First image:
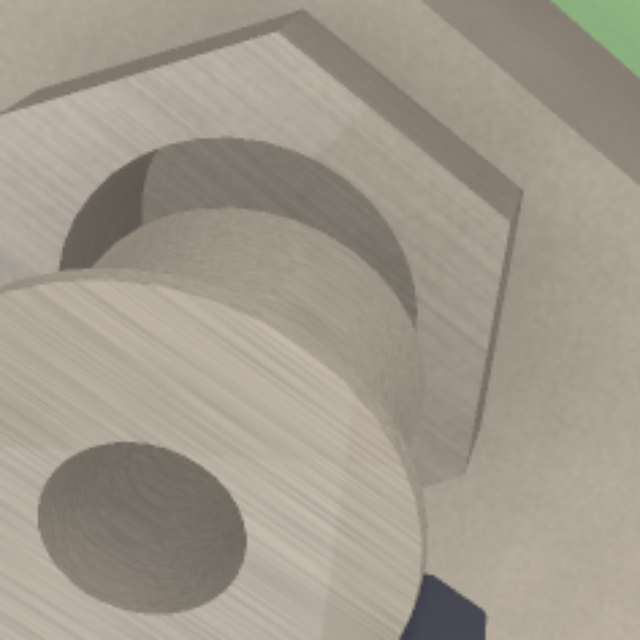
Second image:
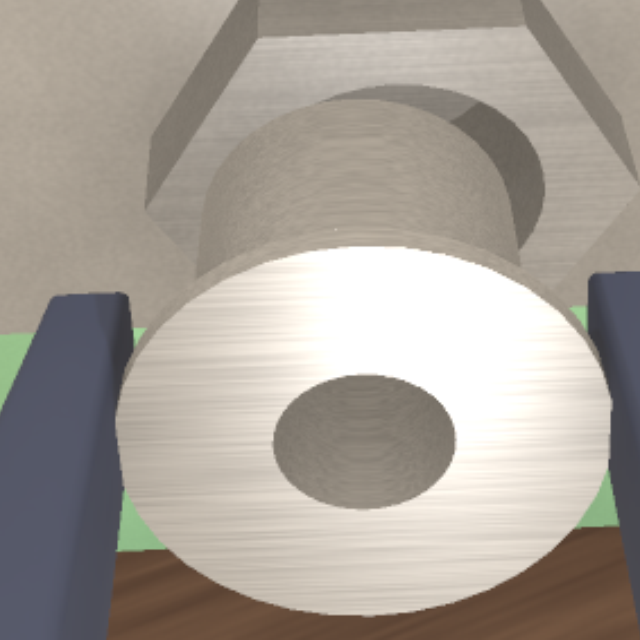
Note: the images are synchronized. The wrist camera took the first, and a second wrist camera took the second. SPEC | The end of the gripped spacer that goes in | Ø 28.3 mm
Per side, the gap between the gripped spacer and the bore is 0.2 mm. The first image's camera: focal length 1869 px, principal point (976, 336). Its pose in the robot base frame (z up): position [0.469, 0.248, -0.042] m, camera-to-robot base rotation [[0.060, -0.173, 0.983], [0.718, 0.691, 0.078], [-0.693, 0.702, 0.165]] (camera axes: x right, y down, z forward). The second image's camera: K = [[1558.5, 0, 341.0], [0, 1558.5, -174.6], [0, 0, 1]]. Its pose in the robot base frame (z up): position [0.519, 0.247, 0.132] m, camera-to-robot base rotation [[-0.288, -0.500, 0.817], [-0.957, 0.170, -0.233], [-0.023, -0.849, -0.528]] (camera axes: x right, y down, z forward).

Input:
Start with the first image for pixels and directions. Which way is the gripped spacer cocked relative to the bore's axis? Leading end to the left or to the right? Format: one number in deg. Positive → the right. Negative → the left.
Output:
+3.8

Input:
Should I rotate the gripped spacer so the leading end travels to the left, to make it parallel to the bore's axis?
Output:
Yes

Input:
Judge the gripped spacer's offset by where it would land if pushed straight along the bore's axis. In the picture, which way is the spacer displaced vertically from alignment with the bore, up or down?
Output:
Down

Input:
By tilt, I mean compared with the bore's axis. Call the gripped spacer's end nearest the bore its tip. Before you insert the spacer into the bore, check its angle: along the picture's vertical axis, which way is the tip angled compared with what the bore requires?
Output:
Up

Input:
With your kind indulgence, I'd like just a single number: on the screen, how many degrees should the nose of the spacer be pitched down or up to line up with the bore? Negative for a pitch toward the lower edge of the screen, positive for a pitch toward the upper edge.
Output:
-5.8°
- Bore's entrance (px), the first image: (239, 305)
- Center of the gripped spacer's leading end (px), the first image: (249, 368)
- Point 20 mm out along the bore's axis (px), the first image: (172, 392)
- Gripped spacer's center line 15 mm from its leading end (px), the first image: (189, 458)
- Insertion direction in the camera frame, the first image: [-0.12, -0.34, 0.93]
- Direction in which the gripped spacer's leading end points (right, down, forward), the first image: [-0.05, -0.43, 0.90]
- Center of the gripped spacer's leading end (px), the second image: (356, 227)
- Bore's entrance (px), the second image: (393, 200)
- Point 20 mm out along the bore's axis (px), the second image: (410, 374)
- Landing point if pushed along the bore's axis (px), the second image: (354, 188)
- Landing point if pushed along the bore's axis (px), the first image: (263, 347)

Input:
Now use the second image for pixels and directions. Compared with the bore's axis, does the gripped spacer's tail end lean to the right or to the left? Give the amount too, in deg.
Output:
1.0 degrees left

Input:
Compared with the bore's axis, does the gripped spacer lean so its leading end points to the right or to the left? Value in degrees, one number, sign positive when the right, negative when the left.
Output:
+1.0
